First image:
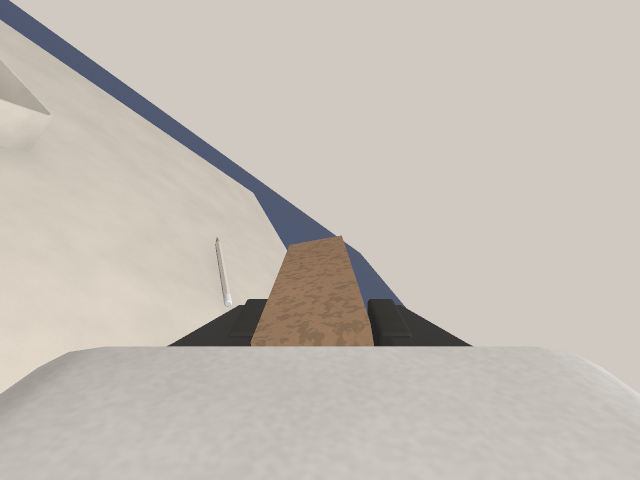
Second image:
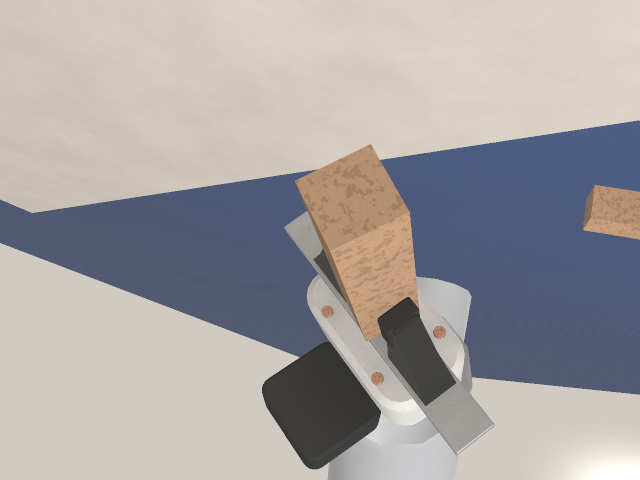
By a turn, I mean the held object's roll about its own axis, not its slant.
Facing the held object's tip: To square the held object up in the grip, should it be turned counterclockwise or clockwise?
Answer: counterclockwise
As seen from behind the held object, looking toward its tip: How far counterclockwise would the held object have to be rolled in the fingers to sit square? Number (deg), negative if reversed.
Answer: -10
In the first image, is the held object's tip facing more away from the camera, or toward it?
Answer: away
